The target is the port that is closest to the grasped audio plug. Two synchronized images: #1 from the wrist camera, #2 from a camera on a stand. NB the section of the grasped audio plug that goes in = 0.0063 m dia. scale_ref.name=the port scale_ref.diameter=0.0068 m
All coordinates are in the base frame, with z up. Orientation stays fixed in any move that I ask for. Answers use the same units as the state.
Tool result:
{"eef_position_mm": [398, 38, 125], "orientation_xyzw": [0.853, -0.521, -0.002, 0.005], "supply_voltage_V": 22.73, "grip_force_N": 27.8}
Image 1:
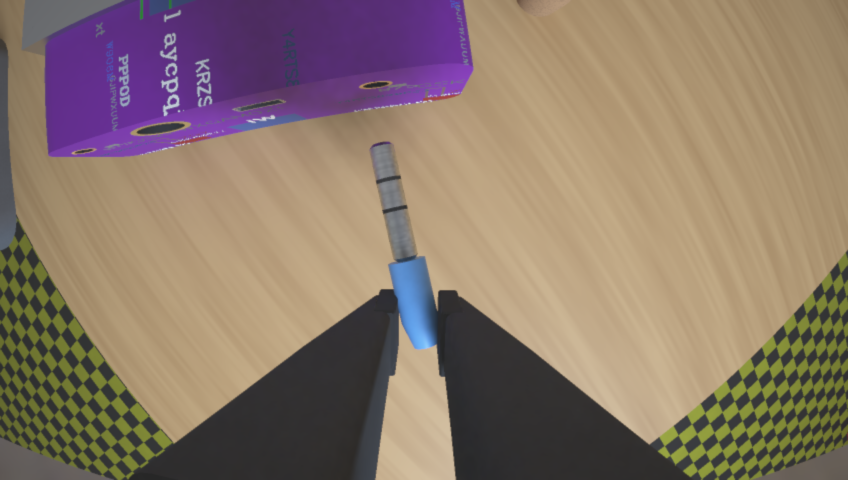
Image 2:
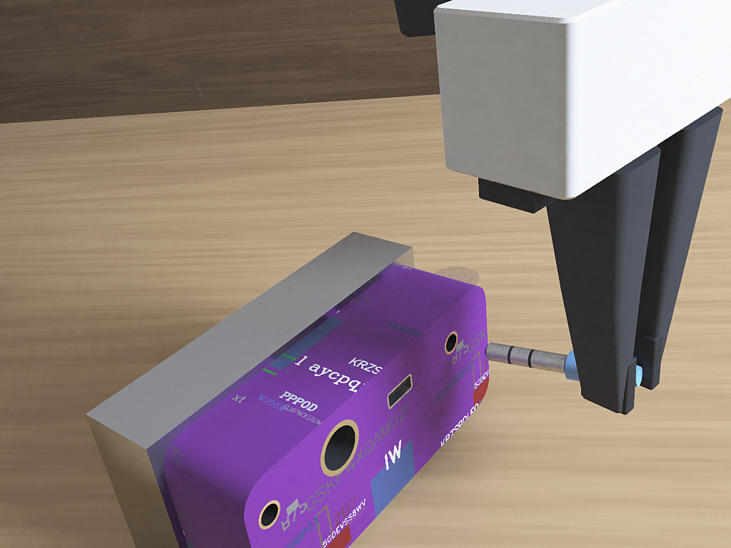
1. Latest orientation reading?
[0.853, -0.521, -0.002, 0.005]
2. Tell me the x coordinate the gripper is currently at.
398 mm
